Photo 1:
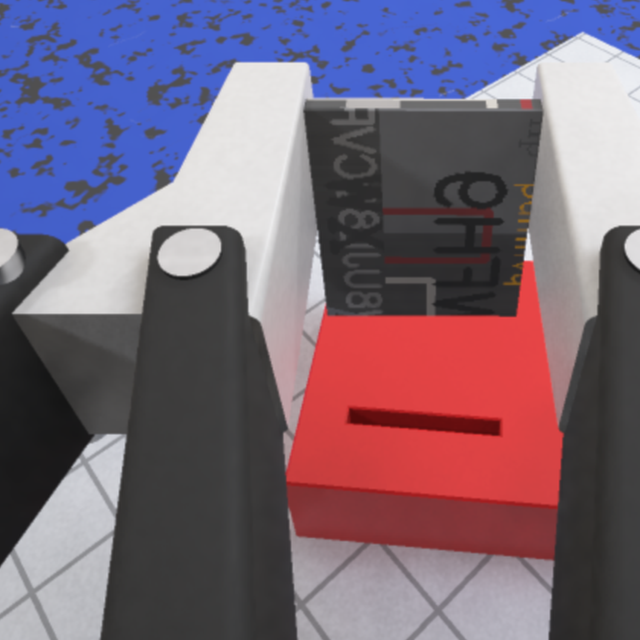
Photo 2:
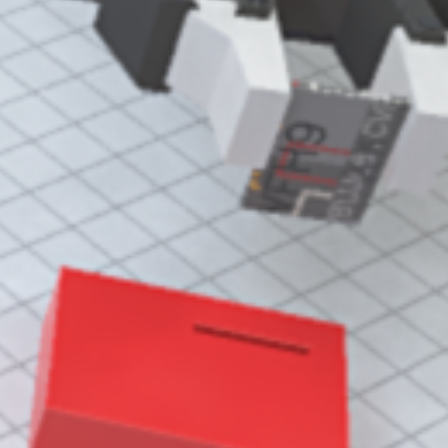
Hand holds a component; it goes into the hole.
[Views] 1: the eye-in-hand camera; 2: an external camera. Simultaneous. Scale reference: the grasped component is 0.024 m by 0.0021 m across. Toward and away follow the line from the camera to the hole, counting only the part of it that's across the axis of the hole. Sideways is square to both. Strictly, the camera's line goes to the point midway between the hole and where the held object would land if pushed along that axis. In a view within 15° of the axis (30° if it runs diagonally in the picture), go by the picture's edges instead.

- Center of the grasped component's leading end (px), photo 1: [422, 310]
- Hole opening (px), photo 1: [423, 421]
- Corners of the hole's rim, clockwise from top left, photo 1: [348, 407], [500, 419], [500, 435], [346, 422]
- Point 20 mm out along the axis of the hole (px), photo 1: [424, 347]
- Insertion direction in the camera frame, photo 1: [0.00, 0.76, 0.65]
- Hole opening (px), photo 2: [252, 339]
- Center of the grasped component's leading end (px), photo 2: [298, 214]
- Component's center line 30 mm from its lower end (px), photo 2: [346, 99]
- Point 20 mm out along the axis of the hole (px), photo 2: [280, 268]
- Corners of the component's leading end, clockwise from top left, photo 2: [239, 202], [357, 220], [358, 227], [240, 209]
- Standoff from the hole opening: 32.1 mm
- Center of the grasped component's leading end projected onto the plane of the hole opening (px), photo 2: [252, 330]
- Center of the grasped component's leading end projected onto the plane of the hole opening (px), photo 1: [421, 438]

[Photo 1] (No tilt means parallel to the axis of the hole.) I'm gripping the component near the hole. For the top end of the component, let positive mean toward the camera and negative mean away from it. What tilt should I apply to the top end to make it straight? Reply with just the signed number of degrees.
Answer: 2

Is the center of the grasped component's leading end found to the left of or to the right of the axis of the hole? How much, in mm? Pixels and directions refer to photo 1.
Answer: Left, 0.3 mm

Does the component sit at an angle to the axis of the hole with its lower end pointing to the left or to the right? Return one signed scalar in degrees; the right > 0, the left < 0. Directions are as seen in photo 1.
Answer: 0

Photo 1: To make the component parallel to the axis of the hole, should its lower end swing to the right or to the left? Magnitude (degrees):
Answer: 0 deg

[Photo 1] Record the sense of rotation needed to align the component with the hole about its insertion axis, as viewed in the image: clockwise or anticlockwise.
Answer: clockwise

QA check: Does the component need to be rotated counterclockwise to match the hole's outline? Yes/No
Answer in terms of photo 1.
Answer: No

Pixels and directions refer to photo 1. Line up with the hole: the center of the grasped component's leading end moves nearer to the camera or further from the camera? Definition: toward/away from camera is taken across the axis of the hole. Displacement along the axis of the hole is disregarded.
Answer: Further

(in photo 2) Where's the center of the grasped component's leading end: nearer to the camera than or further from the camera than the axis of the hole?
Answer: Further
